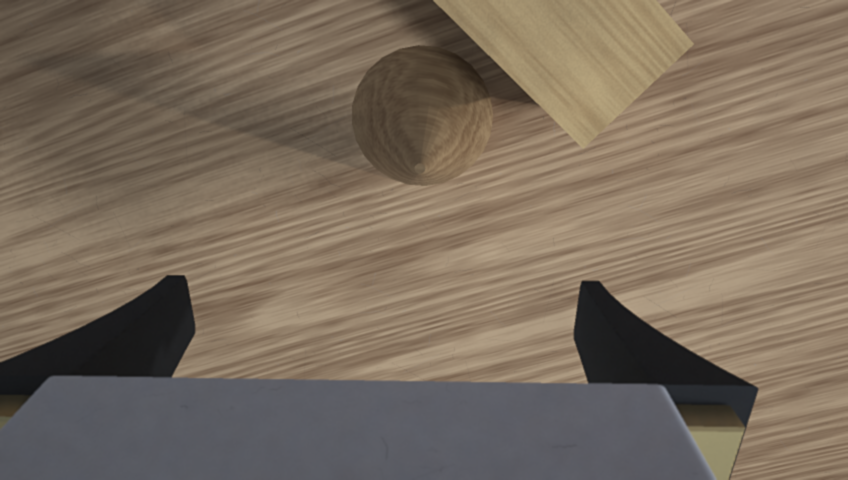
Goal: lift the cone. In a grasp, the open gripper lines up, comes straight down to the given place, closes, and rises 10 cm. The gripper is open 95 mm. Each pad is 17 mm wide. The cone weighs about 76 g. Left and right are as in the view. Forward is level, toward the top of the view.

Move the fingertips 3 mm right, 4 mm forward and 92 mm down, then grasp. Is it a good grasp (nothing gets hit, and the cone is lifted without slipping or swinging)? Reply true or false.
false

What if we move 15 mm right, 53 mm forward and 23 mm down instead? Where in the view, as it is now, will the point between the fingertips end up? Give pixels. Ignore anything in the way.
[447, 69]

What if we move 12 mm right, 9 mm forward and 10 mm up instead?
[433, 296]

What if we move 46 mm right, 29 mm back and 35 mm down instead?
[535, 324]

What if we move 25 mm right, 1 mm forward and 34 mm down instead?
[474, 243]

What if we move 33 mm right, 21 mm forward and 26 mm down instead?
[511, 190]

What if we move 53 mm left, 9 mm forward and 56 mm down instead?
[232, 191]

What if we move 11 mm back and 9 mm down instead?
[387, 322]

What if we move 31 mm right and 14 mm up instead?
[517, 338]
